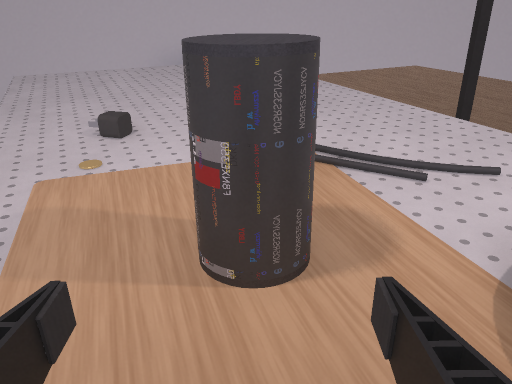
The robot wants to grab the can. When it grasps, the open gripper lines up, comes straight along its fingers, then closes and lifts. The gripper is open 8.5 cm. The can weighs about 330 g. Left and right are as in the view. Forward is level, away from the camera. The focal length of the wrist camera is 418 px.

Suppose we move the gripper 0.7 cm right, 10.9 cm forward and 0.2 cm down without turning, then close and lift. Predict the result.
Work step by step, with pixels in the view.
Open fingertips: (169, 169) and (332, 166)
Their height above the table: 5.9 cm
Way in: clear.
The fingers overlap it by 2.4 cm from their tips.
Width at the pads: 6.2 cm
Once gripped, the pads press on it about 20° from head-on.
Weight: about 330 g
Center of mass: (252, 158)
The pads can hold that.
Answer: It's held firmly, and lifts cleanly.

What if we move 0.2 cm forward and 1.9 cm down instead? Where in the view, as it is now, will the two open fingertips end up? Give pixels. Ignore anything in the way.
(87, 349) and (364, 345)

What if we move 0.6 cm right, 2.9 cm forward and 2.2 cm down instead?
(132, 299) and (363, 296)

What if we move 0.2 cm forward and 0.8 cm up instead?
(69, 272) and (373, 268)

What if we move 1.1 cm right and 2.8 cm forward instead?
(136, 248) and (384, 245)

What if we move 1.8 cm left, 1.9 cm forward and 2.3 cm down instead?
(56, 318) and (301, 315)

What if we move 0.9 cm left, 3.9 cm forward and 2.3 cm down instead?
(100, 285) and (318, 282)
